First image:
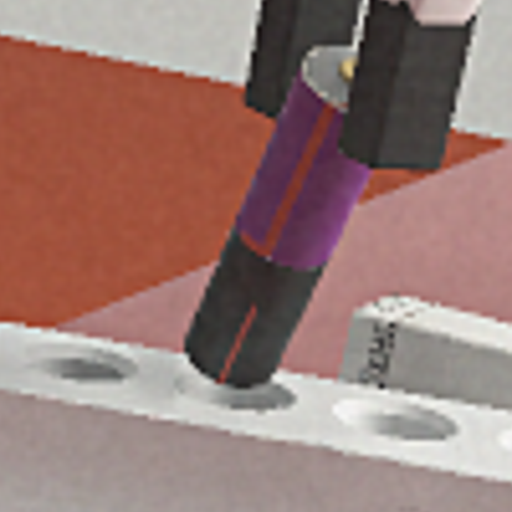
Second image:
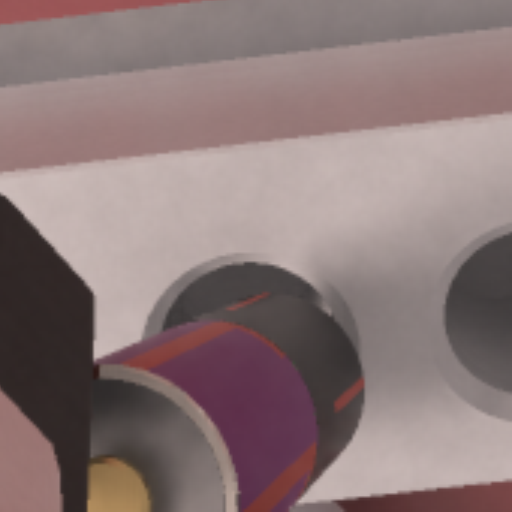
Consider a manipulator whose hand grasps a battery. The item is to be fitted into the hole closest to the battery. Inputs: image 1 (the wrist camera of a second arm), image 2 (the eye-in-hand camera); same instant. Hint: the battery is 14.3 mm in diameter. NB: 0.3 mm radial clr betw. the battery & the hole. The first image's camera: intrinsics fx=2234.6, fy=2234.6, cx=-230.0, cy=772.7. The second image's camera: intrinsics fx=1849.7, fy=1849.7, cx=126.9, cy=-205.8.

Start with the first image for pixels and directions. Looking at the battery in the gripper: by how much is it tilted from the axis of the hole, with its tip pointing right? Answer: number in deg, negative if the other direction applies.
-10.7

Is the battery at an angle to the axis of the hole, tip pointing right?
No

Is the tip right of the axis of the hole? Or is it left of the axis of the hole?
Left

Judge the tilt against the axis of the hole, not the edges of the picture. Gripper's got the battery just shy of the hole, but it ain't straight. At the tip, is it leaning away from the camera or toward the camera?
Away

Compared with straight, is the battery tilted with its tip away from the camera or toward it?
It's tilted with its tip away from the camera.

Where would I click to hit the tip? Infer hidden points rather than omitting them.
(229, 356)

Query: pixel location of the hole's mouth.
(234, 390)

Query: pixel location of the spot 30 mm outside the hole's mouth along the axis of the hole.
(273, 188)

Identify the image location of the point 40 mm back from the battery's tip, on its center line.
(327, 139)

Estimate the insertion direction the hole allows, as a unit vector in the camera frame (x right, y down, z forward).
[-0.09, 0.88, 0.47]

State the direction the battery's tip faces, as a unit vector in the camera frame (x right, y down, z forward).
[-0.17, 0.58, 0.80]

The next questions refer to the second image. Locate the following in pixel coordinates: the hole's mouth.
(250, 355)

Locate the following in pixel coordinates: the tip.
(276, 385)

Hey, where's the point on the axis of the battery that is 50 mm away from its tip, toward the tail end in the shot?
(108, 502)

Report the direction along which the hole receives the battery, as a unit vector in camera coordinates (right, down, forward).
[0.00, -0.19, 0.98]

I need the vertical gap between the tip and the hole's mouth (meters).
0.0049 m

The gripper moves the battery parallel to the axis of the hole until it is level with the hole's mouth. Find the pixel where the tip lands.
(271, 355)

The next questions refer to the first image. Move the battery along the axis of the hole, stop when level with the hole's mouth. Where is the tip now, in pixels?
(223, 387)
